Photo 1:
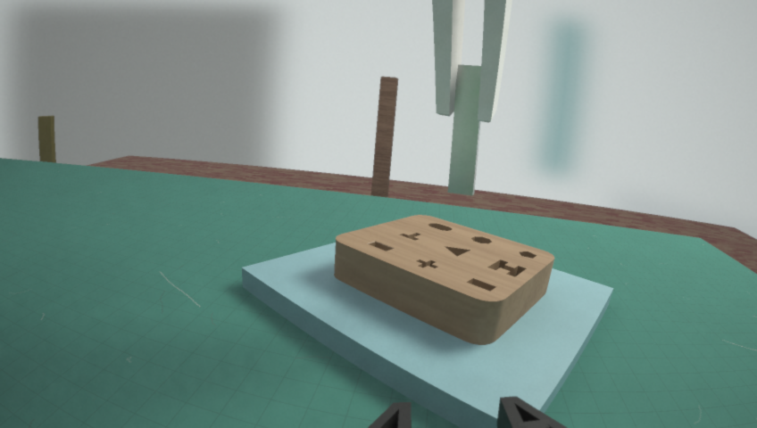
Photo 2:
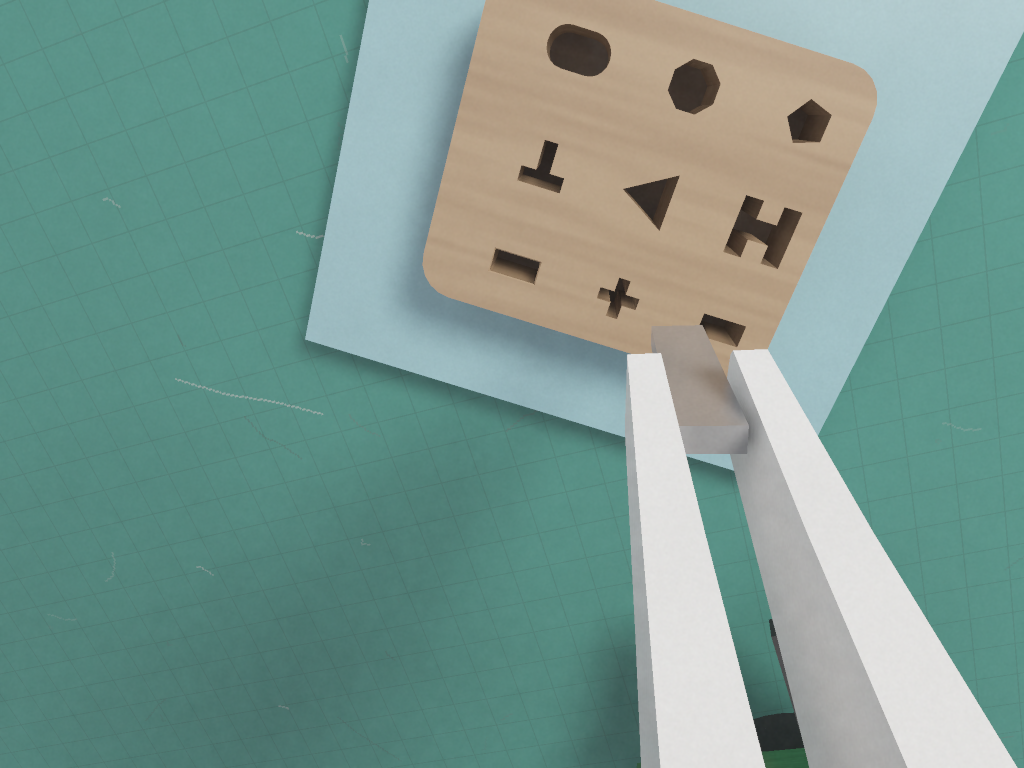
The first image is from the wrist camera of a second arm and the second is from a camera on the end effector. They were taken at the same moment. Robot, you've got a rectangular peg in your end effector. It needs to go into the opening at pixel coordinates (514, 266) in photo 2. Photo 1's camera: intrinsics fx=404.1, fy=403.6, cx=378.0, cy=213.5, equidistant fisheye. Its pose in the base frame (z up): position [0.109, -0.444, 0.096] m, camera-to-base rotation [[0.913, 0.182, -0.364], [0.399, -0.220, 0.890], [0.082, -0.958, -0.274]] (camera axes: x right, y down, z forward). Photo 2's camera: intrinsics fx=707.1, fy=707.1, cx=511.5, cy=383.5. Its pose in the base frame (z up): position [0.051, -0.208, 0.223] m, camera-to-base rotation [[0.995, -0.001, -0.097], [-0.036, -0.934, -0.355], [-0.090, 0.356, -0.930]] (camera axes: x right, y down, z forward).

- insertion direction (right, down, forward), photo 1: [-0.08, 0.96, 0.27]
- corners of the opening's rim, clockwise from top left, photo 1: (367, 243), (375, 241), (393, 248), (385, 250)
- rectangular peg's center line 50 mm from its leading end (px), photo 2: (702, 416)
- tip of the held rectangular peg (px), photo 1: (460, 193)
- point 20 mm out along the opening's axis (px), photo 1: (383, 211)
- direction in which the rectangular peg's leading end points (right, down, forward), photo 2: [0.13, -0.34, 0.93]
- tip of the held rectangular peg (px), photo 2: (676, 335)
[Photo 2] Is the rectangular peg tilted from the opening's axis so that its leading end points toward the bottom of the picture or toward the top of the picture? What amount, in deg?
down, 1 degree
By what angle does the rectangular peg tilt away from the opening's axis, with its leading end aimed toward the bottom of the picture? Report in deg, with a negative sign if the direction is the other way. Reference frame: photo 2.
+1
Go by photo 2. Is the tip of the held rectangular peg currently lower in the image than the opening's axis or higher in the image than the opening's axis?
lower
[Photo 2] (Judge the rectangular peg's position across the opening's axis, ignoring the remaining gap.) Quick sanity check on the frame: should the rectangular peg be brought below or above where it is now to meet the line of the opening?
Above
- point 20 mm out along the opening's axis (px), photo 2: (508, 281)
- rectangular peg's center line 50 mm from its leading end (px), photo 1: (469, 87)
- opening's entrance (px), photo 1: (380, 245)
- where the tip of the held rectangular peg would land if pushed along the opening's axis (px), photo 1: (450, 268)
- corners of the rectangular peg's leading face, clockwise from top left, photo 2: (651, 326), (702, 325), (701, 345), (651, 346)
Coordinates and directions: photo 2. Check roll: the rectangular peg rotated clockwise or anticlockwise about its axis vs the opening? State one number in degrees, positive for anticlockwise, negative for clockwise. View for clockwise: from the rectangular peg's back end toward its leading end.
+20
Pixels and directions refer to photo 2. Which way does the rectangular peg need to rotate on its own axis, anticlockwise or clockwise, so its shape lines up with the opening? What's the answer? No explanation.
clockwise
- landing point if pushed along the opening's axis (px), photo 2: (659, 296)
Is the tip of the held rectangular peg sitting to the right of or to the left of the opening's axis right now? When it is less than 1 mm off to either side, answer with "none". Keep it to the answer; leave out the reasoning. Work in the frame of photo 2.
right
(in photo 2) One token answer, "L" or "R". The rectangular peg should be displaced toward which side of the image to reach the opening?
L
